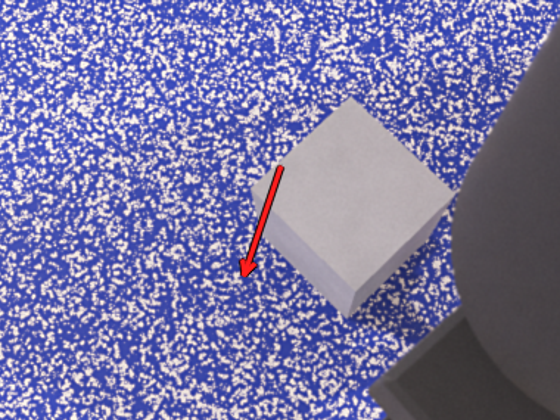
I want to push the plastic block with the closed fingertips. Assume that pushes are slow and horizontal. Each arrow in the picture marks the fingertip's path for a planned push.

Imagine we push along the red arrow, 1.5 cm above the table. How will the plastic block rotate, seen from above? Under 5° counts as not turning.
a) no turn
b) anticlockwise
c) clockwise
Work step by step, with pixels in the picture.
The push goes from [280, 167] to [244, 274].
In the picture, it goes mostly down.
The center of mass is at [348, 216]. Projected to the push's height, it's at [346, 226].
The push's line passes left of the center of mass.
Pushing down, left of the center of mass, turns it counterclockwise.
Answer: b
